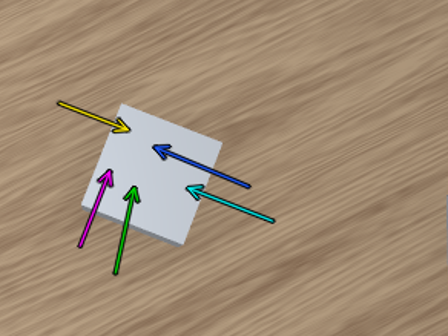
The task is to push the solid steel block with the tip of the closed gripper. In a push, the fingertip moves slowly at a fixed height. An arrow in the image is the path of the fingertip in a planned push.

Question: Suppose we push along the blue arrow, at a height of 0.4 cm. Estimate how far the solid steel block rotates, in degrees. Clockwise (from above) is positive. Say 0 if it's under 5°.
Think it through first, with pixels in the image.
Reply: The push goes from (248, 186) to (155, 147).
In the image, it goes mostly left.
The center of mass is at (150, 177).
The push's line passes above the center of mass.
Pushing left, above the center of mass, turns it counterclockwise.
Answer: -38
